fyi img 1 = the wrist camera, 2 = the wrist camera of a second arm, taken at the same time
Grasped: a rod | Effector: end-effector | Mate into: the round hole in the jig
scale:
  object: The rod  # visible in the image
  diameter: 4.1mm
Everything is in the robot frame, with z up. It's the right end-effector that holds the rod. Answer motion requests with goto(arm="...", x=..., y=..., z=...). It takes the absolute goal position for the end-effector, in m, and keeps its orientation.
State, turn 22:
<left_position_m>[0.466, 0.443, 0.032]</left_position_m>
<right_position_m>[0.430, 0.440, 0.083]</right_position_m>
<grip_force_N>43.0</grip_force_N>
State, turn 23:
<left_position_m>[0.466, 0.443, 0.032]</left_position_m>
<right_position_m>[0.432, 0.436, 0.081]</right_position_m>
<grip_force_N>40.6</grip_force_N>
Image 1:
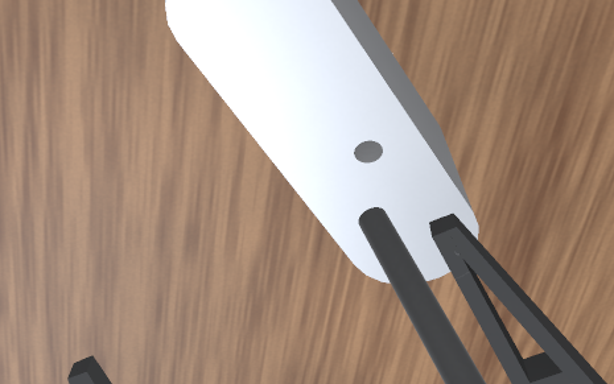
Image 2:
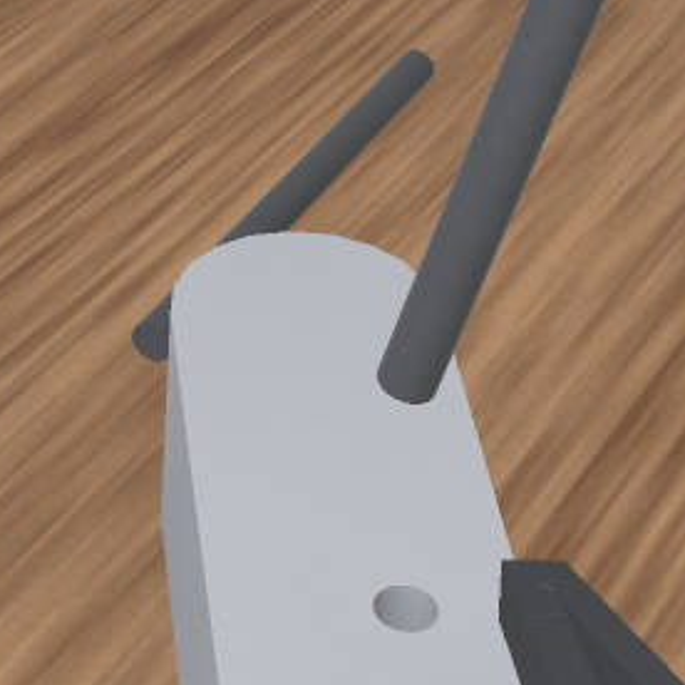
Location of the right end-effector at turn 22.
[0.430, 0.440, 0.083]
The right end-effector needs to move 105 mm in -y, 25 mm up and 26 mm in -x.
goto(arm="right", x=0.406, y=0.331, z=0.106)
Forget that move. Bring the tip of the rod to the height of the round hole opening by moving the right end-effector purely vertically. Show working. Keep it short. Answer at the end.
Now at [0.432, 0.436, 0.081]
Move by [0.000, 0.000, -0.017]
x: 0.432 + 0.000 = 0.432
y: 0.436 + 0.000 = 0.436
z: 0.081 - 0.017 = 0.064
So: goto(arm="right", x=0.432, y=0.436, z=0.064)
